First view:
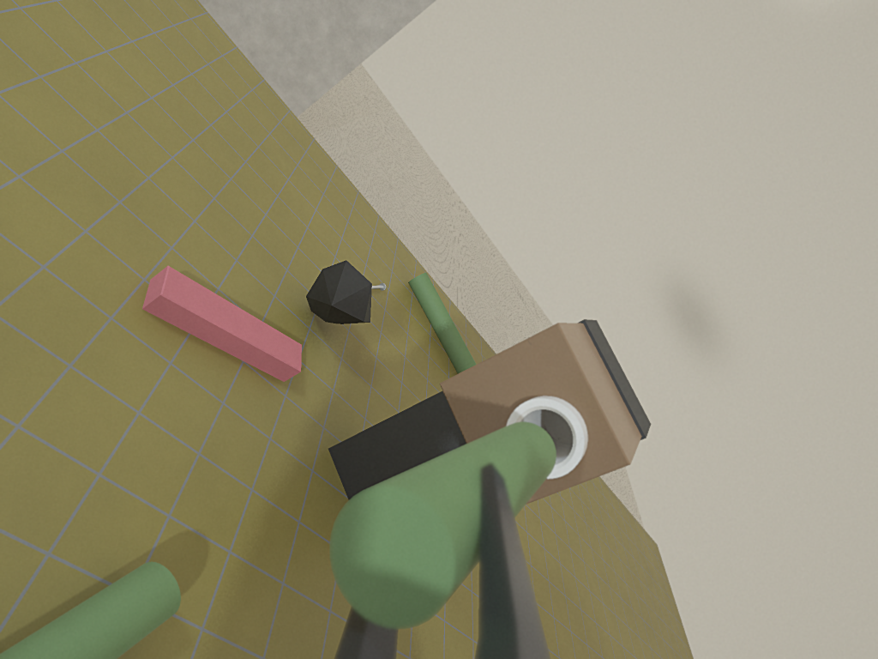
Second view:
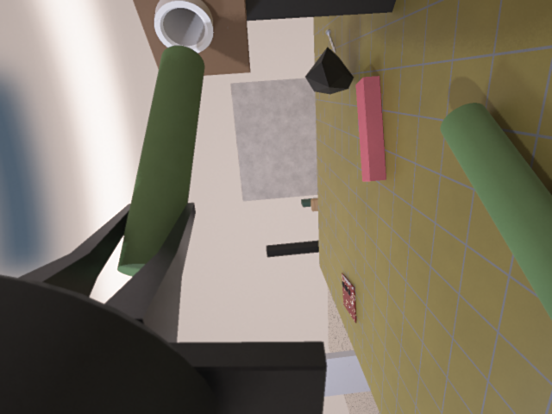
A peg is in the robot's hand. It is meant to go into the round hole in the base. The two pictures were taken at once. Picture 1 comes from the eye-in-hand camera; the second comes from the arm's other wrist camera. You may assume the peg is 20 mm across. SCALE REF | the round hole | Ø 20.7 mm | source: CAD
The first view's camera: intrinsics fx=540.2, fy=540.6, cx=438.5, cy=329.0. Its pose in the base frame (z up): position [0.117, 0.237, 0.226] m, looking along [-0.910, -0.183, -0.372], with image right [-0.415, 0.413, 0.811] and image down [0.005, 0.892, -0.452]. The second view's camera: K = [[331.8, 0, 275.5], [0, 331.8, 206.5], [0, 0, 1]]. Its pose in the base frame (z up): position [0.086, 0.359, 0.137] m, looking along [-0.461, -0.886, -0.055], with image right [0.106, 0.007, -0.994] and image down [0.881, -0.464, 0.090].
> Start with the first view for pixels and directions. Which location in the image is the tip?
[524, 453]
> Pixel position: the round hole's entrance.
[543, 438]
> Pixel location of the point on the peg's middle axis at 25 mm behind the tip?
[506, 466]
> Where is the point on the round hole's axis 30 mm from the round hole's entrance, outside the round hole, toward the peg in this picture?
[520, 456]
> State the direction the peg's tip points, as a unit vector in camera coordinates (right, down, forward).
[0.34, 0.07, 0.94]
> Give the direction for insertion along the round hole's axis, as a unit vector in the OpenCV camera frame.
[0.41, -0.01, 0.91]
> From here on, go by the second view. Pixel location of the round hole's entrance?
[184, 29]
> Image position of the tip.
[183, 63]
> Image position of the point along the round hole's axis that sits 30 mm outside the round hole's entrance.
[183, 70]
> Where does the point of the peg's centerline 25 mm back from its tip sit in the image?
[176, 104]
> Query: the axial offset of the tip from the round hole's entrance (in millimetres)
25.4
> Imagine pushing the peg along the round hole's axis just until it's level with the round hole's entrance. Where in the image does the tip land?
[184, 29]
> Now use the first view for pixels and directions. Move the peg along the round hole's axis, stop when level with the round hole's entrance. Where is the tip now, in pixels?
[543, 438]
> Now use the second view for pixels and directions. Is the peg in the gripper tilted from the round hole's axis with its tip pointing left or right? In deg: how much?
5° right
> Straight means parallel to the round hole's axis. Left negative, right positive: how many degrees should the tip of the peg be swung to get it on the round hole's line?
-5°
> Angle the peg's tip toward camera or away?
away
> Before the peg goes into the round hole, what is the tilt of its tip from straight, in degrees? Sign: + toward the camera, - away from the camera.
+3°
